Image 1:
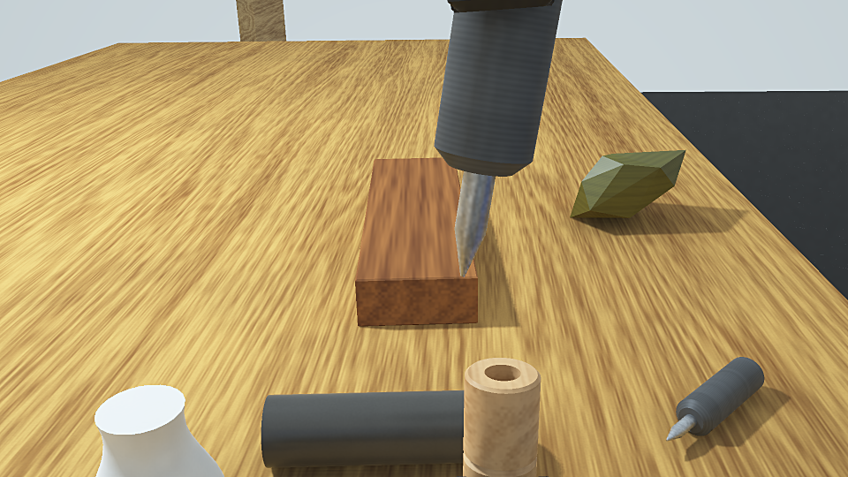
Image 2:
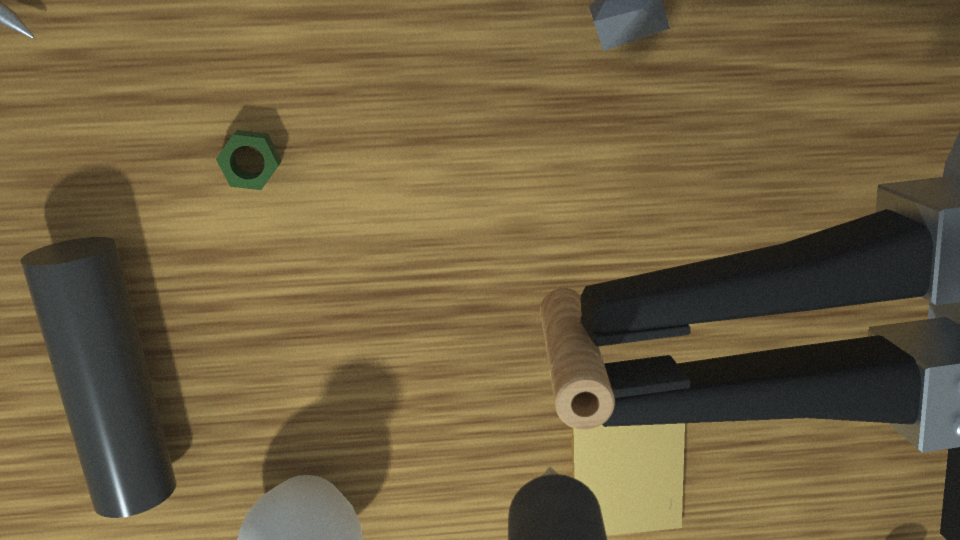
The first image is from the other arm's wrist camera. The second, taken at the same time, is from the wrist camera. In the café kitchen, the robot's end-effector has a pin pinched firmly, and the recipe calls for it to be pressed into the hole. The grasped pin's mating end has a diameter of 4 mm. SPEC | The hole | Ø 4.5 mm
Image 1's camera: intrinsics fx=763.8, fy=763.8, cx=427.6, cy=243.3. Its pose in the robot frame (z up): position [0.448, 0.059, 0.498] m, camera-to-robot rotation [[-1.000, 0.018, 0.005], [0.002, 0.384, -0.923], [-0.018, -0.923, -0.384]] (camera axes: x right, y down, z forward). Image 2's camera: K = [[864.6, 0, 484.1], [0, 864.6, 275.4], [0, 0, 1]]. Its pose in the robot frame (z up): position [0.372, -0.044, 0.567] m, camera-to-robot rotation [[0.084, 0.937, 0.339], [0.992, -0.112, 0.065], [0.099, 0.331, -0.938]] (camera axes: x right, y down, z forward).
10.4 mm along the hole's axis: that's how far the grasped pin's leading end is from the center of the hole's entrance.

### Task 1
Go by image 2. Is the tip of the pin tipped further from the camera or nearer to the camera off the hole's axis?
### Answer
further
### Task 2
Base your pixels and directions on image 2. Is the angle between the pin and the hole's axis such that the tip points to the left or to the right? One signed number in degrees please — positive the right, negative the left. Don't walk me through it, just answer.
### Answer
0
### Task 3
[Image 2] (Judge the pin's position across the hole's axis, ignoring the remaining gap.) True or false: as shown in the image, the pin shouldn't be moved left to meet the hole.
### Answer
True
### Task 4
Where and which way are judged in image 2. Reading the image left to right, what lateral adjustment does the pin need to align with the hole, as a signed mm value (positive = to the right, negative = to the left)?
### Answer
+7.1 mm
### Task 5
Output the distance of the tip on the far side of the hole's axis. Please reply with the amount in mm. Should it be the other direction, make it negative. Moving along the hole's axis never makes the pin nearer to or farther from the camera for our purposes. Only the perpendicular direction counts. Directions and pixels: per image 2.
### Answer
+4.1
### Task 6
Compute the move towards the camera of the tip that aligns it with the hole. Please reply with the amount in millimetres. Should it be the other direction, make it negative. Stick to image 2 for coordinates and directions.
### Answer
+4.1
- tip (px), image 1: (462,275)
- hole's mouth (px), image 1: (502,372)
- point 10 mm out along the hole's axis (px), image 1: (504,297)
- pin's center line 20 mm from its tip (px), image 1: (488,120)
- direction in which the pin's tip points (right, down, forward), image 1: [-0.14, 0.95, 0.27]
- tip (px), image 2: (550,468)
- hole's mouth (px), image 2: (585,404)
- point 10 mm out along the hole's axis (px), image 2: (592,435)
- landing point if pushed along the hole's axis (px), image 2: (545,434)
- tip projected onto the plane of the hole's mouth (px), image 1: (461,350)
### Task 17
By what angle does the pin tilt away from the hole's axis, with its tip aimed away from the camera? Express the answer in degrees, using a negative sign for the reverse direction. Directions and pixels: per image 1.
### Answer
-2
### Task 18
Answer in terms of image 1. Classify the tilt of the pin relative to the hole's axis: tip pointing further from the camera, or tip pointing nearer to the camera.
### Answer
nearer
